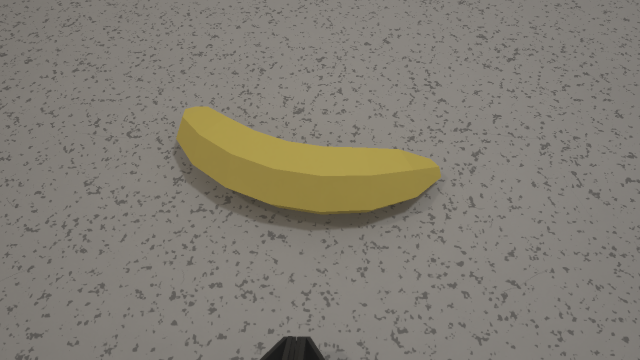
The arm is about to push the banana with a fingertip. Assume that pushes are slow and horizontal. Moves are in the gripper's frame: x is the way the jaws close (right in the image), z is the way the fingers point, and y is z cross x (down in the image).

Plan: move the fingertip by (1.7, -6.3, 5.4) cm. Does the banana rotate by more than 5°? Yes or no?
Yes

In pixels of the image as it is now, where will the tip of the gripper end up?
(340, 175)

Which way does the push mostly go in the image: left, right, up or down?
up

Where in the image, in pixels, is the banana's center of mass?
(288, 165)
